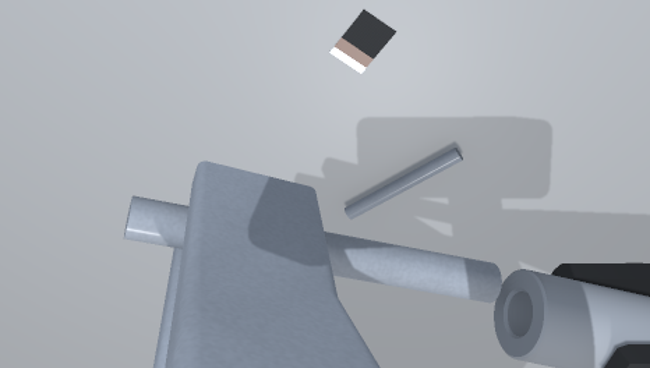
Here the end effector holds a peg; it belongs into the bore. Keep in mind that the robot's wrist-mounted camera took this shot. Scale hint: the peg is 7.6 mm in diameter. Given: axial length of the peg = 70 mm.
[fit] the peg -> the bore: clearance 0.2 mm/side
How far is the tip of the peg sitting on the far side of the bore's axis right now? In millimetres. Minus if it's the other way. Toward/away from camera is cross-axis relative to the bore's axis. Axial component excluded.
6.9

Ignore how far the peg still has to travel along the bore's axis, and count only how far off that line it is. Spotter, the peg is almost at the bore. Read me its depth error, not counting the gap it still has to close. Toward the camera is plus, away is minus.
-6.9 mm

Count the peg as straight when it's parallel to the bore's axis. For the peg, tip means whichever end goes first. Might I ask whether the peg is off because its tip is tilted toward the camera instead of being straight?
No

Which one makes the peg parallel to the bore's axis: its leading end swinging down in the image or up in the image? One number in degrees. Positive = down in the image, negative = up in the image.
2

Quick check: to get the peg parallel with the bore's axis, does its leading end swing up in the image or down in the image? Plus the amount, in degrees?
down, 2°
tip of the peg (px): (489, 282)
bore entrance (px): (517, 313)
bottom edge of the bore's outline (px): (514, 335)
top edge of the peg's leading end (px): (491, 262)
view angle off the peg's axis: 57°
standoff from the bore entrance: 2.0 mm
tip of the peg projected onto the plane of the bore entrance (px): (499, 284)
